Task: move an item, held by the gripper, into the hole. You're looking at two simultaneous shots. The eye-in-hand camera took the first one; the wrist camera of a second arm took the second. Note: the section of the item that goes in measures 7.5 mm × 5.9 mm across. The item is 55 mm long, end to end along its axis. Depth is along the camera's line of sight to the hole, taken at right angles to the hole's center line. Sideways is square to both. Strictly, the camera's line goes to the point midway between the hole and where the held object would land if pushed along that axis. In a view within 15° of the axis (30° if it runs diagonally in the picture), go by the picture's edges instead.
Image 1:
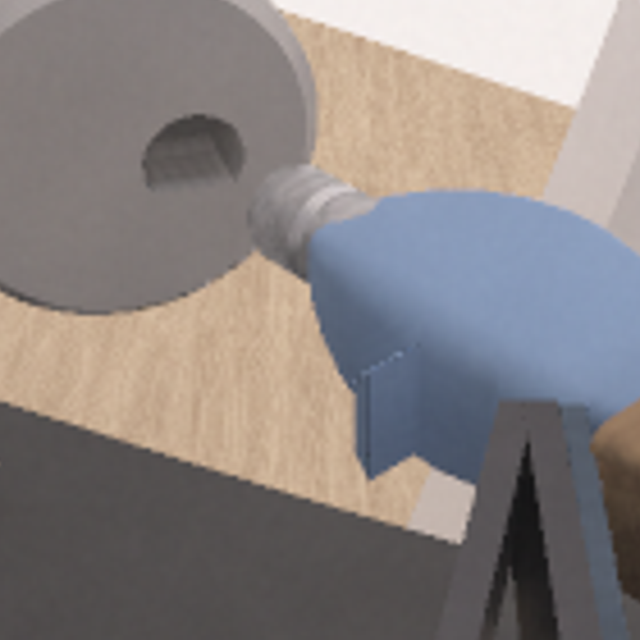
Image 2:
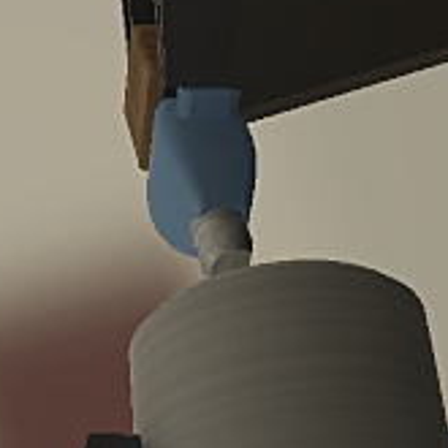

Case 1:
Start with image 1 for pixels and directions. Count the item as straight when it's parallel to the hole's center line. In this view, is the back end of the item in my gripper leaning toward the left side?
No

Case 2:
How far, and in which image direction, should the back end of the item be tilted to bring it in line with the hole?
22° to the left

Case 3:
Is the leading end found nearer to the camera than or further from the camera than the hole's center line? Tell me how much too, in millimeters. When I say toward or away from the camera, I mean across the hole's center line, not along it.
nearer, 1.7 mm

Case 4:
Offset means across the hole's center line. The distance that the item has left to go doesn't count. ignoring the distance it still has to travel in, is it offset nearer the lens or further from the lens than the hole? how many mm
nearer the lens, 1.7 mm

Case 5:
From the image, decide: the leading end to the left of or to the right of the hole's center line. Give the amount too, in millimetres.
right, 4.2 mm

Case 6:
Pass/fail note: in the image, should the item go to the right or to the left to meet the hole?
To the left

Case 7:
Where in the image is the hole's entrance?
x=193, y=161

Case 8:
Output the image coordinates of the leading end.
x=279, y=205

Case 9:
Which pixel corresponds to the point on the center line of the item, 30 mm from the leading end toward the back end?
x=589, y=387

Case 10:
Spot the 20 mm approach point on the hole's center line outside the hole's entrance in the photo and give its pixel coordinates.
x=262, y=303

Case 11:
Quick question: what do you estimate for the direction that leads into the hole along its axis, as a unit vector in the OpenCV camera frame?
[-0.28, -0.44, 0.86]

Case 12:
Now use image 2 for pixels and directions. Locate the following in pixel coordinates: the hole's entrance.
x=280, y=354

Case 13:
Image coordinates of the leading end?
x=234, y=270

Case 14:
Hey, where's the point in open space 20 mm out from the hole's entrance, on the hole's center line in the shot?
x=259, y=206

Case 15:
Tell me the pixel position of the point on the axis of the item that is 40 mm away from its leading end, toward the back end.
x=177, y=115

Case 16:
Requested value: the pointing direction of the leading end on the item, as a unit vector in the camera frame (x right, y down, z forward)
[0.04, 0.56, -0.83]

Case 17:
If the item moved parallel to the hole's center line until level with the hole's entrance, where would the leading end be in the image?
x=246, y=367

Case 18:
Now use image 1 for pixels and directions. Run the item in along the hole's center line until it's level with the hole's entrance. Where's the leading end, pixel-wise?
x=233, y=120

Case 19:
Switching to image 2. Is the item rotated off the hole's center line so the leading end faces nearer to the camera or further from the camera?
nearer
